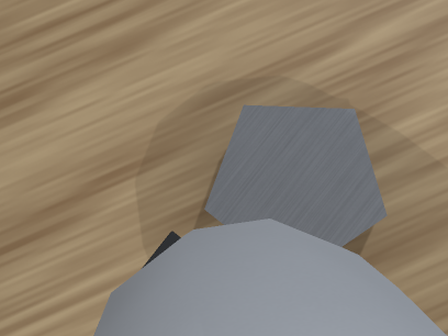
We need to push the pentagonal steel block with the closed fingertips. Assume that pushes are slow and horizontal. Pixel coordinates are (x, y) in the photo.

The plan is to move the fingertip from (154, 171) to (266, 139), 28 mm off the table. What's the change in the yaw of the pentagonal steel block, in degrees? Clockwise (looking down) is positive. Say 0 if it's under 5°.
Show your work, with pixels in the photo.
In the photo, it goes mostly right.
The center of mass is at (295, 186).
The push's line passes above the center of mass.
Pushing right, above the center of mass, turns it clockwise.
Answer: 24
